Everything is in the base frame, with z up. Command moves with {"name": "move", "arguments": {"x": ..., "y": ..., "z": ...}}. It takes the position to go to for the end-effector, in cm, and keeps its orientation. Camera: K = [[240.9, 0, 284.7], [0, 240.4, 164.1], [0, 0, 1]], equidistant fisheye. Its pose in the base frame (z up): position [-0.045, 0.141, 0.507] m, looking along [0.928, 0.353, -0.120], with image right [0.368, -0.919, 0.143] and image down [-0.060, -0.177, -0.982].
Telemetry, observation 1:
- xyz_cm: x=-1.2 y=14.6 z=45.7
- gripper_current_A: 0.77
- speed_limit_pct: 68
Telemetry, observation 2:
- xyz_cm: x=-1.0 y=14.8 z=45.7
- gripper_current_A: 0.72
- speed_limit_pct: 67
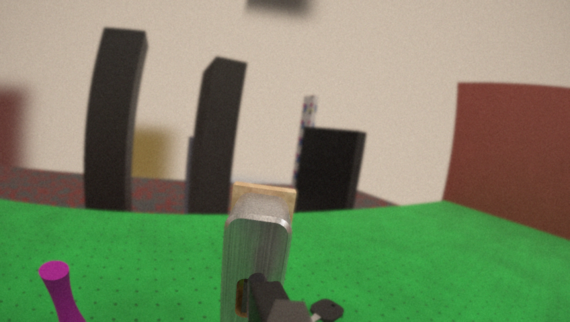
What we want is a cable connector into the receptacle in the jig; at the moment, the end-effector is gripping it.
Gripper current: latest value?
0.72 A
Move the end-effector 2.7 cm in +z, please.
{"name": "move", "arguments": {"x": -1.0, "y": 14.8, "z": 48.4}}
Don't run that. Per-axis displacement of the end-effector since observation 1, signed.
x=0.2 y=0.2 z=0.0
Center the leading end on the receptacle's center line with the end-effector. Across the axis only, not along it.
{"name": "move", "arguments": {"x": -1.2, "y": 15.2, "z": 44.7}}
